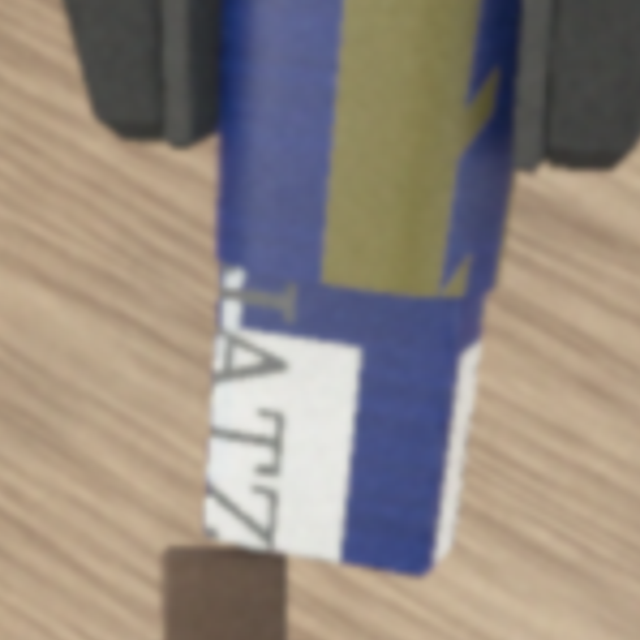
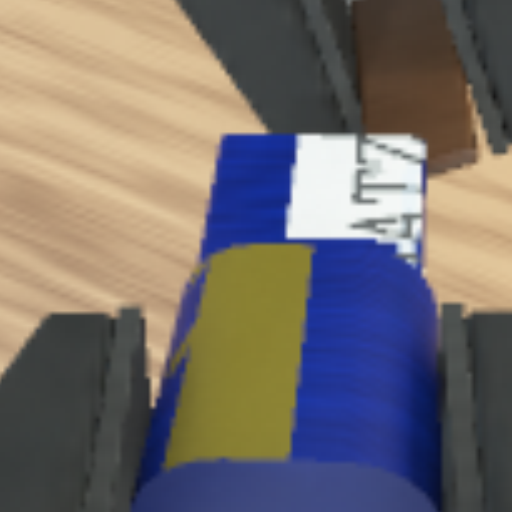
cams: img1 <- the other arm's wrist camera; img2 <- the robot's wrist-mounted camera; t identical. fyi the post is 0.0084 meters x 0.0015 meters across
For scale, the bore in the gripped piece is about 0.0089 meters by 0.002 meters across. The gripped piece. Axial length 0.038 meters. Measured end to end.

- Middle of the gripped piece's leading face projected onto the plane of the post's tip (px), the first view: (329, 558)
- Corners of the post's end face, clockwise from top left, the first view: (162, 544), (287, 544), (287, 550), (160, 550)

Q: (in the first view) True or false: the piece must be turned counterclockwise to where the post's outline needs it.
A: True

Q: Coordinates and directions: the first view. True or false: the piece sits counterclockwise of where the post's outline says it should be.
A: False.
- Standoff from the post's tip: 1.1 mm

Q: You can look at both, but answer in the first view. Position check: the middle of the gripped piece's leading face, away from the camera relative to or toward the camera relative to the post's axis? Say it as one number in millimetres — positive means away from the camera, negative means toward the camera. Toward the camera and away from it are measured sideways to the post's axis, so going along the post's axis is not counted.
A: -2.9

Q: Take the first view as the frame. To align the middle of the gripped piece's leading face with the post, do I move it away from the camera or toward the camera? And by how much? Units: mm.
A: Away, 2.9 mm
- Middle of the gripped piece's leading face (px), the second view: (324, 179)

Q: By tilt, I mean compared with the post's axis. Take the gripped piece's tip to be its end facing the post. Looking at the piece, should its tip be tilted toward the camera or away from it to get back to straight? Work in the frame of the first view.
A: toward

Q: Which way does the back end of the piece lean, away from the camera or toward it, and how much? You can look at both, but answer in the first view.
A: Toward the camera, 5.0 degrees.
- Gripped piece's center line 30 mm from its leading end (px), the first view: (381, 18)
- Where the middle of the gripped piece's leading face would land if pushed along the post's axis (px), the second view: (323, 170)
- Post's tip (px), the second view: (424, 173)

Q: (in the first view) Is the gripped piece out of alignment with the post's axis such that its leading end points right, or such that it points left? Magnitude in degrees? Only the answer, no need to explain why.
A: Left, 4.6 degrees

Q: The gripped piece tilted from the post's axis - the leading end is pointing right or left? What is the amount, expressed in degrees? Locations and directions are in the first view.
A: Left, 4.6 degrees
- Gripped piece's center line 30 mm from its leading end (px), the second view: (295, 450)
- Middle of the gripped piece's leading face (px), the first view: (329, 542)
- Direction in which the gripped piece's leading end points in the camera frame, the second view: [0.04, -0.67, 0.74]
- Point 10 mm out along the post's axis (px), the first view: (222, 390)
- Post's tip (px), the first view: (224, 547)
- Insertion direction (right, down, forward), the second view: [-0.07, -0.71, 0.70]
